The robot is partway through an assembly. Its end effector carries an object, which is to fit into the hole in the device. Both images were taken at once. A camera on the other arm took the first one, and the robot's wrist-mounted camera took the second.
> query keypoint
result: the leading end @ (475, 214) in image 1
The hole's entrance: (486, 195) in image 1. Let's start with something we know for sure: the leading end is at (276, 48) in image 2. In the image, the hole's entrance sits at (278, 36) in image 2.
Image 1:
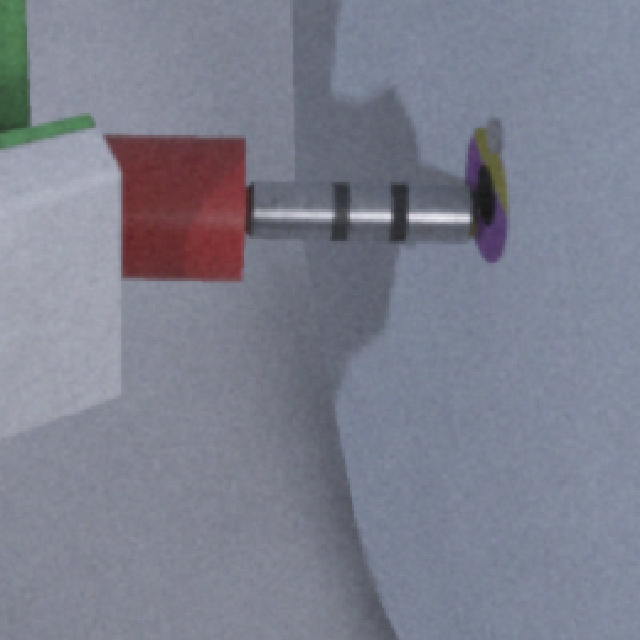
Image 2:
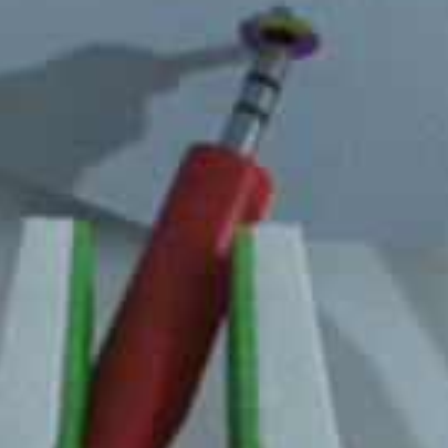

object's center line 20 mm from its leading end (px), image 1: (145, 208)
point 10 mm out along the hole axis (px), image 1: (323, 214)
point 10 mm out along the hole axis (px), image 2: (265, 127)
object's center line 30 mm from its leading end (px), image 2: (162, 335)
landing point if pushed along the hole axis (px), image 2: (277, 44)
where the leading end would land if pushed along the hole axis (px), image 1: (482, 213)
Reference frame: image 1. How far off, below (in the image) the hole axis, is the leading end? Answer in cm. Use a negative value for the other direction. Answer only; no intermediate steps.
0.1
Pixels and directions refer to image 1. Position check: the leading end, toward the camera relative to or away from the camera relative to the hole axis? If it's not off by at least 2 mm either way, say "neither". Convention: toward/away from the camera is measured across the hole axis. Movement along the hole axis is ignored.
neither
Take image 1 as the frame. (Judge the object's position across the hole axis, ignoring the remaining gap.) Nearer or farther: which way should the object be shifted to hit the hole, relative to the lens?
Nearer
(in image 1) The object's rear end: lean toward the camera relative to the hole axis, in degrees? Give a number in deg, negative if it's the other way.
-8
